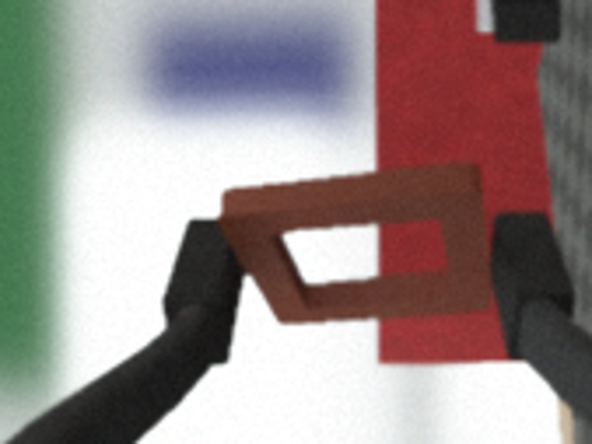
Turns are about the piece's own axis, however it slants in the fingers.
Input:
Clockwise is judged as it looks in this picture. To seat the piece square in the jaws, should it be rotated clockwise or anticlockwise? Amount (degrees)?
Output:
Clockwise, 9°

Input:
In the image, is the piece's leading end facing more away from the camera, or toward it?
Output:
Away
